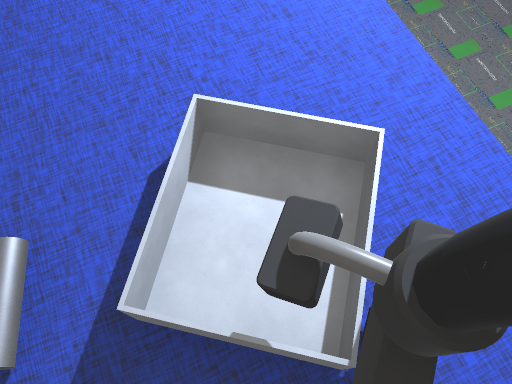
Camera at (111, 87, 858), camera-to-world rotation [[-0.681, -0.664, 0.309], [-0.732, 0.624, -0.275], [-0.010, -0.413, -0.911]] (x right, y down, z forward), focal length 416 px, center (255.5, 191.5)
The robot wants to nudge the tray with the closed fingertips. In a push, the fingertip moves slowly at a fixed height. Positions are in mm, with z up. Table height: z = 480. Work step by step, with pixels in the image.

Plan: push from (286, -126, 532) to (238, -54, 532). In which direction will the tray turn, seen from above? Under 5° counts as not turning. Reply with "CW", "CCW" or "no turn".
Center of mass: (262, 227)
Path: (296, 75) to (278, 150)
The line of the push goes through the center of mass.
That leaves almost no lever to turn it.
Answer: no turn
